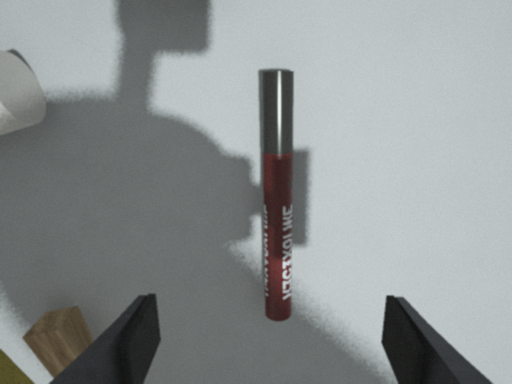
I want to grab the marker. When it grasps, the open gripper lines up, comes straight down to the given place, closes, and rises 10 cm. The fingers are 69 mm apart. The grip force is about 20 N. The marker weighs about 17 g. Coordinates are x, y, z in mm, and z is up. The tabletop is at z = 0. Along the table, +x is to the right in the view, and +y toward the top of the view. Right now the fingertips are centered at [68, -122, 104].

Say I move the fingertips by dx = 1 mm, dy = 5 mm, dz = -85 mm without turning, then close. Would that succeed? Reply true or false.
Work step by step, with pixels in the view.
Open fingertips: [204, 208] and [337, 207]
Their height above the table: 19 mm
Way in: clear.
Between the pads: nothing. They close 3 mm short of it.
Answer: false

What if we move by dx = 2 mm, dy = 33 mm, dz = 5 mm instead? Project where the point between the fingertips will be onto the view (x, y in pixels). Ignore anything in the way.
[277, 224]

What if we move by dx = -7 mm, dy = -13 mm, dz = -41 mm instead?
[252, 283]

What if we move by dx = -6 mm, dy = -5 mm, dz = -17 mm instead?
[251, 299]

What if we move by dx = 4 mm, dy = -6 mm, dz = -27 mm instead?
[280, 286]
